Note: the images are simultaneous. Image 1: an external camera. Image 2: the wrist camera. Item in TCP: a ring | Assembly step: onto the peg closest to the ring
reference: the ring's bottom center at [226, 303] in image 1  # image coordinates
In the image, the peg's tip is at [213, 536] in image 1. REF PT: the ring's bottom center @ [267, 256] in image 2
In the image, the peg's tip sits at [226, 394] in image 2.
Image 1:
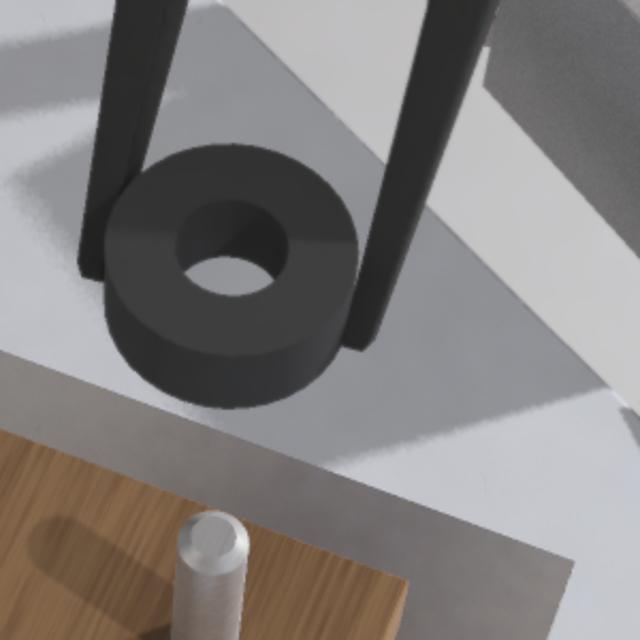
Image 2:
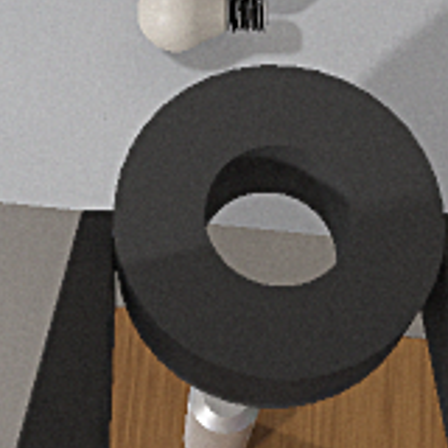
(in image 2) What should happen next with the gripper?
It's lined up and straight, so guide it straight on.
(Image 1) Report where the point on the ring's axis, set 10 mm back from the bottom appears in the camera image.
[230, 258]
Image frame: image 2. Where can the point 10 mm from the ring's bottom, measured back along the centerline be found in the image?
[276, 222]
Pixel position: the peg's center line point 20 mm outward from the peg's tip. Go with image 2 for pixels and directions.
[234, 359]
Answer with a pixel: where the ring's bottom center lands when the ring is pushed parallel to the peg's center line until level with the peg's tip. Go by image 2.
[232, 392]
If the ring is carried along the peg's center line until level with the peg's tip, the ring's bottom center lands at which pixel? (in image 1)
[207, 536]
